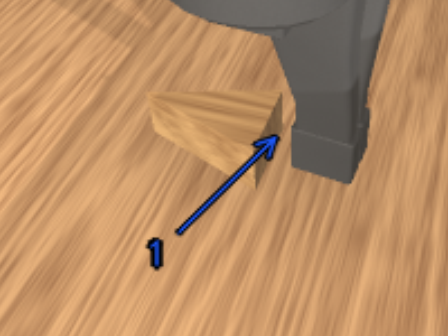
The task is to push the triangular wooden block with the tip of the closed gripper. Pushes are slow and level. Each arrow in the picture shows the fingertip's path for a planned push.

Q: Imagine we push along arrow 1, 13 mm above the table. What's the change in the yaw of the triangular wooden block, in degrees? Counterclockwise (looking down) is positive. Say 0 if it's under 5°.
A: 51
